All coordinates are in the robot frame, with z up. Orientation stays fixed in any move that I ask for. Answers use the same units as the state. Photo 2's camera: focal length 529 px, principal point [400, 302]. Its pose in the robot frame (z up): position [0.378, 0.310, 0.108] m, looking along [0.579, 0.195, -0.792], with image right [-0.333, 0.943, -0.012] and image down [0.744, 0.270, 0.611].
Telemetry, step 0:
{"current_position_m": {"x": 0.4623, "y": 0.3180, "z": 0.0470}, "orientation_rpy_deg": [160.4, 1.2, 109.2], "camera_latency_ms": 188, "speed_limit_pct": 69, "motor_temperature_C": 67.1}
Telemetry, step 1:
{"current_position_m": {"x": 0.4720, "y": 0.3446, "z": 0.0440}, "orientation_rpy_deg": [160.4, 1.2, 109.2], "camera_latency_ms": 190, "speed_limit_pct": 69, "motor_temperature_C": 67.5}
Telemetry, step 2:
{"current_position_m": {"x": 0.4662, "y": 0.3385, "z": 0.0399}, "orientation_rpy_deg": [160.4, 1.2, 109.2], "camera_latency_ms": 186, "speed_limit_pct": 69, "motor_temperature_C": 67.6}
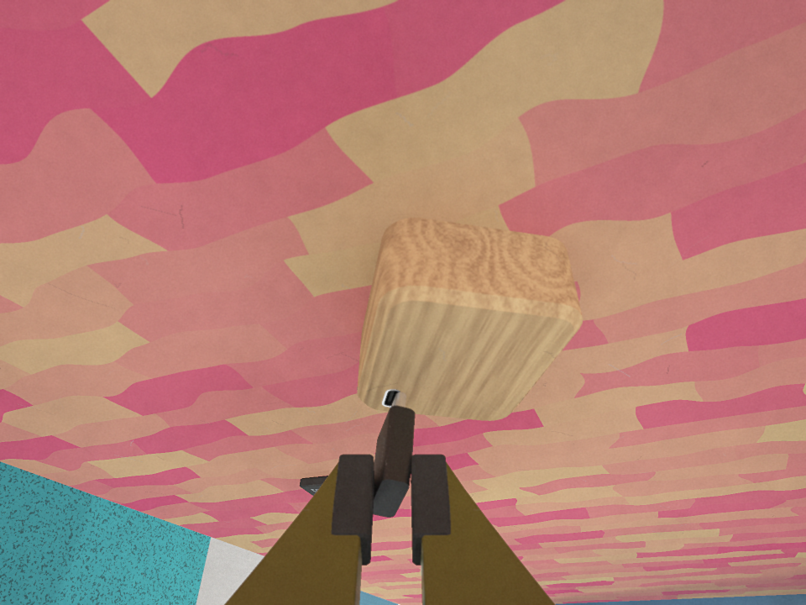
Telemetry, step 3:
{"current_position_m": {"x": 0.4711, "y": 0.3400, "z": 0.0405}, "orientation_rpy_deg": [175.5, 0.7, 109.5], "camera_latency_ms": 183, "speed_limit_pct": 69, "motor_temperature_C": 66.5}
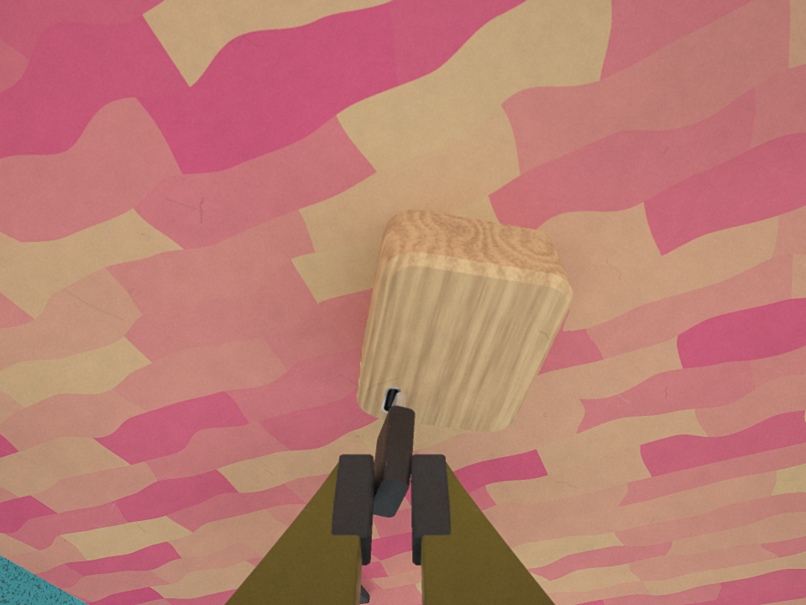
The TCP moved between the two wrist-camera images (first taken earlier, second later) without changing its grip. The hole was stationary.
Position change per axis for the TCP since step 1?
{"x": -0.0009, "y": -0.0046, "z": -0.0035}
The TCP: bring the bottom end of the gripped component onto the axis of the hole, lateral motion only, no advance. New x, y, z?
{"x": 0.4715, "y": 0.3383, "z": 0.0405}
